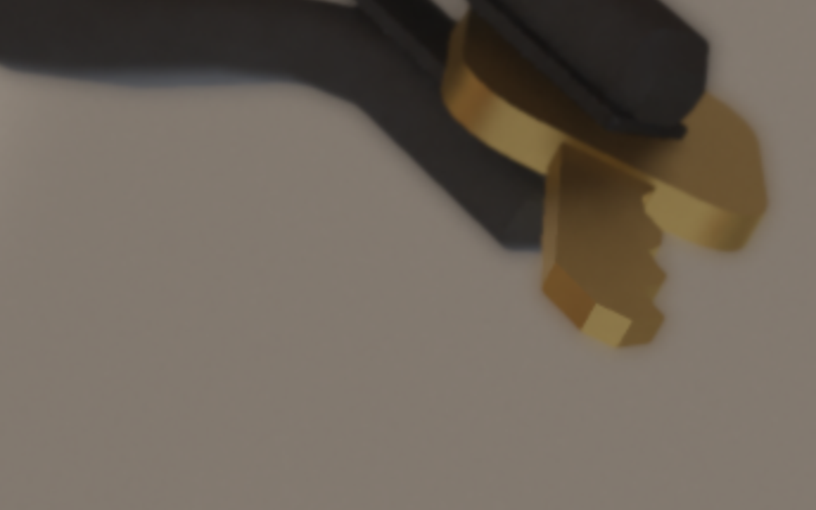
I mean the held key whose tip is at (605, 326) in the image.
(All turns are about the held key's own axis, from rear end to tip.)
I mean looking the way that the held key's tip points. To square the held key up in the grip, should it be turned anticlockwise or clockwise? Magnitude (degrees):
anticlockwise, 6 deg
